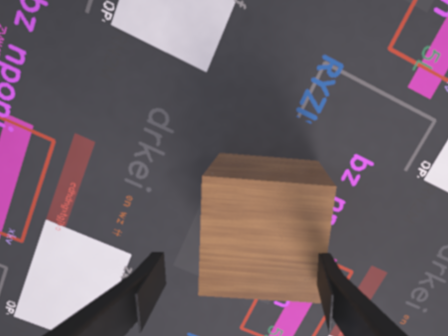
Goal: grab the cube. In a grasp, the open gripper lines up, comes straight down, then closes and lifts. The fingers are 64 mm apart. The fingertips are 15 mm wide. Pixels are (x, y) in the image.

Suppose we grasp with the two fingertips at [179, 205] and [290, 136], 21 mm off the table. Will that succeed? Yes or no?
No
